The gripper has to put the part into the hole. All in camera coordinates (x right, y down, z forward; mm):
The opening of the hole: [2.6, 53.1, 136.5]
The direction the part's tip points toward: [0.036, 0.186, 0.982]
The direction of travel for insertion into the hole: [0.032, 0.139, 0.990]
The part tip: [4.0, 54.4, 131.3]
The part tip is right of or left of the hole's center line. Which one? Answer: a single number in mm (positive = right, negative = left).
+1.6

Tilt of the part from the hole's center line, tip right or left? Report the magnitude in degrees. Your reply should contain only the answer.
0°

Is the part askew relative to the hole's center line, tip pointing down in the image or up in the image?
Down

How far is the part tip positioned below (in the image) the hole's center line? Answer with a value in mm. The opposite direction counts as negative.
+2.0
